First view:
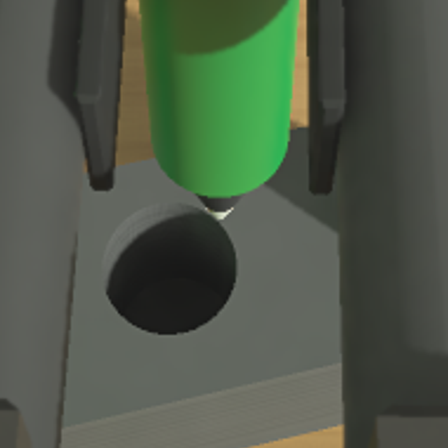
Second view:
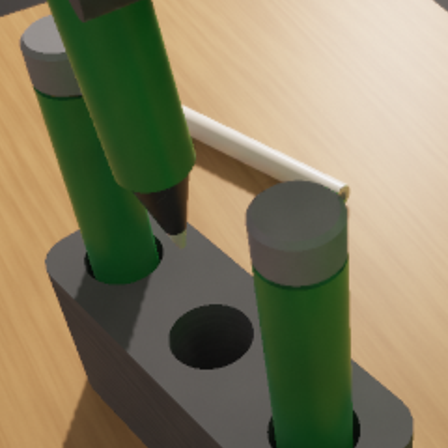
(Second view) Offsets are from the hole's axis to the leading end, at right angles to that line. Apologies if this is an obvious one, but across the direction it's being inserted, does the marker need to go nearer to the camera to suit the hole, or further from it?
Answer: nearer
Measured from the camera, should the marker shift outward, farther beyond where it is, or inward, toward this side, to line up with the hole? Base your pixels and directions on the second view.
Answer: Inward
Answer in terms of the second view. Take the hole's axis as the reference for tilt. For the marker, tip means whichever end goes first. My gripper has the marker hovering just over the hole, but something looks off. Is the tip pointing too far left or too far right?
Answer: Too far right.
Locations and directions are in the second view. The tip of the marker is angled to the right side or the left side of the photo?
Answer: It is angled to the right side.
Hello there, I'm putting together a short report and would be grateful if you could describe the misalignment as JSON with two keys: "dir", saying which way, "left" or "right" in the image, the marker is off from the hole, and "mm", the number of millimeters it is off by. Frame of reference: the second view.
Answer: {"dir": "left", "mm": 2}
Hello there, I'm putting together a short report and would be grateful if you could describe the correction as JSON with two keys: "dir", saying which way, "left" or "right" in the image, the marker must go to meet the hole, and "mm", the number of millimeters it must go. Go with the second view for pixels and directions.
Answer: {"dir": "right", "mm": 2}
